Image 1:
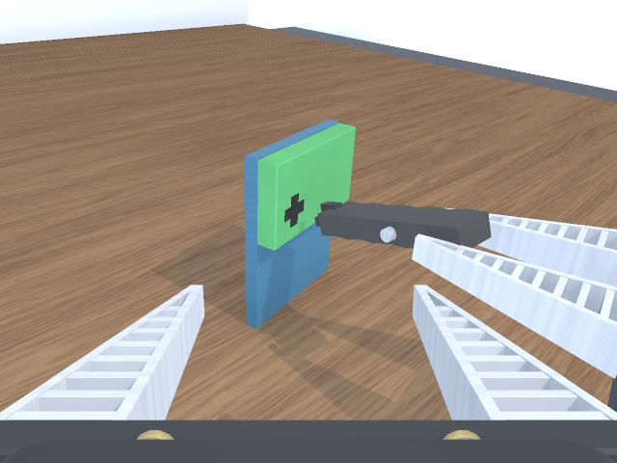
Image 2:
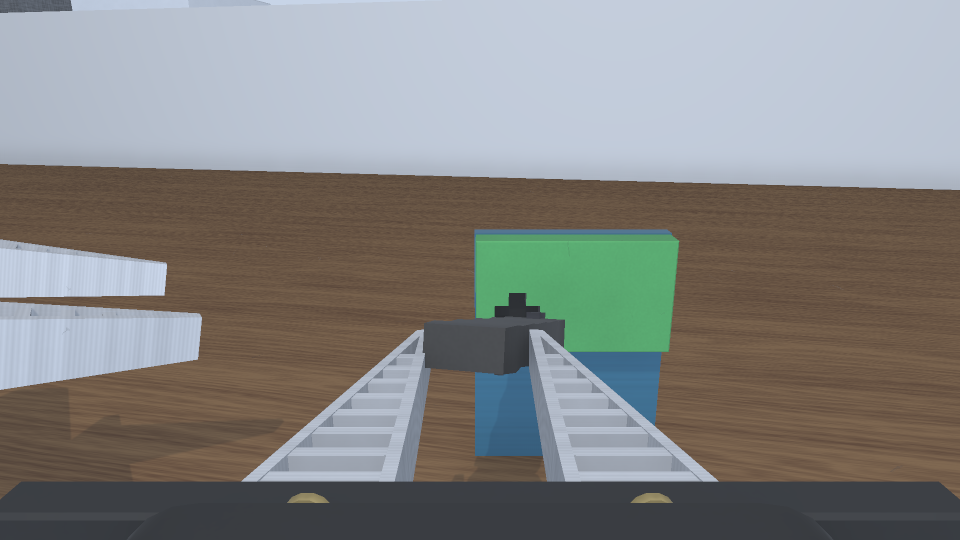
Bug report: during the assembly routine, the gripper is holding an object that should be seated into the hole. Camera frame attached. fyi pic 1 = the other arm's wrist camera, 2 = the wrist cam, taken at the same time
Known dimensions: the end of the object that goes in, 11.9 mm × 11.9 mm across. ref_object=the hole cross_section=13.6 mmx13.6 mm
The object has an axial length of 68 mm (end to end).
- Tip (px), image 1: (326, 217)
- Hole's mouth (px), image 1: (294, 210)
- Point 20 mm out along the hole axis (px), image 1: (338, 225)
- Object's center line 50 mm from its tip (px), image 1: (426, 227)
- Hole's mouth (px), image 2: (517, 314)
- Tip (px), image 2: (538, 333)
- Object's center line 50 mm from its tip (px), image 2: (490, 342)
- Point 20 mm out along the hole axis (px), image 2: (521, 340)
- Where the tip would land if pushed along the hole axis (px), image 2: (535, 318)
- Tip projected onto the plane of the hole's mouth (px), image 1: (301, 209)

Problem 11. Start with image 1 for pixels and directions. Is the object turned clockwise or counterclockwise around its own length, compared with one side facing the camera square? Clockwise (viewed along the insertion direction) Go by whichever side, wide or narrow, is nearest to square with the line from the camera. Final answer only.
Counterclockwise

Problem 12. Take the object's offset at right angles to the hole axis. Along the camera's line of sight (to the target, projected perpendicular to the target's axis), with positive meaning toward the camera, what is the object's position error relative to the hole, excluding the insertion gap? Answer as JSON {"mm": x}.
{"mm": -5.4}

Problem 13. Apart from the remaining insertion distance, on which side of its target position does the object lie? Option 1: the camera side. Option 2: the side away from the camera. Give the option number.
2

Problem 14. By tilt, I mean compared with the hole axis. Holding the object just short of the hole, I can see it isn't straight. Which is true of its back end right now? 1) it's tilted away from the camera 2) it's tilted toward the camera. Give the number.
2

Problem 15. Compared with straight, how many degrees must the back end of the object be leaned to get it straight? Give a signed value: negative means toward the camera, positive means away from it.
+25°

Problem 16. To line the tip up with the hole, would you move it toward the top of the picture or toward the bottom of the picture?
Down

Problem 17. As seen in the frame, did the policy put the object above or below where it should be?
Above
